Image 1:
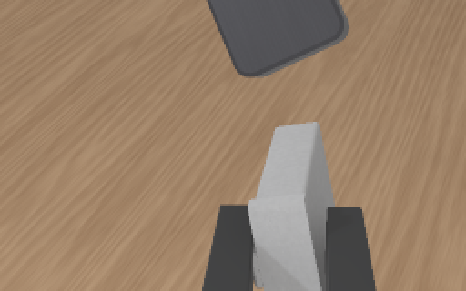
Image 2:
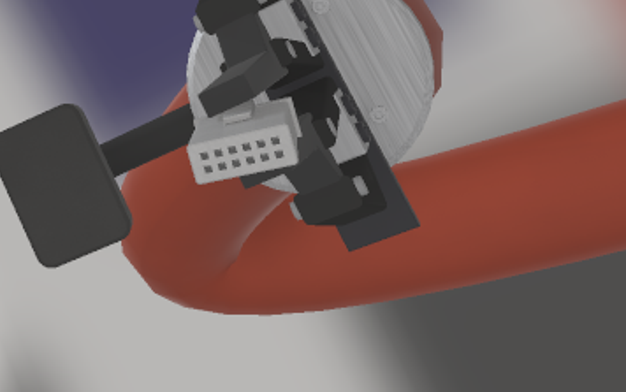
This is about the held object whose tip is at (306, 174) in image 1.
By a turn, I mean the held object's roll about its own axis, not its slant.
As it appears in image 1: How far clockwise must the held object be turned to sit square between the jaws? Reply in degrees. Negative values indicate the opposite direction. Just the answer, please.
12
